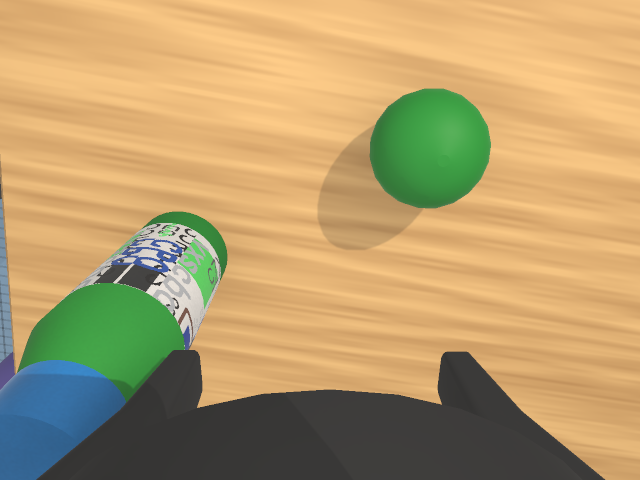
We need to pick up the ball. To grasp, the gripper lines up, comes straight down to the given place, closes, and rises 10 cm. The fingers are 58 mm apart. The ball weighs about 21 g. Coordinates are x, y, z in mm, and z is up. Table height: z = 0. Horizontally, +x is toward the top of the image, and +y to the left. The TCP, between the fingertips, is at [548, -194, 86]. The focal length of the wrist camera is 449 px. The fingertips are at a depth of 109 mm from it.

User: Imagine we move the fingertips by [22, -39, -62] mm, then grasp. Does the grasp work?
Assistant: No

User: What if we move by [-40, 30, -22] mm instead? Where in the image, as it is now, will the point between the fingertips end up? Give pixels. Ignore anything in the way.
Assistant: [226, 434]

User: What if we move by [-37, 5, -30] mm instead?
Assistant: [304, 409]

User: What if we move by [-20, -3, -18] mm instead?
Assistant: [330, 388]

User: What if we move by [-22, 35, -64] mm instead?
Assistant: [230, 316]

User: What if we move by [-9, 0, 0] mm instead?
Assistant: [320, 399]

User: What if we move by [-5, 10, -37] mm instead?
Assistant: [288, 313]

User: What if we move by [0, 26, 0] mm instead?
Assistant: [213, 372]
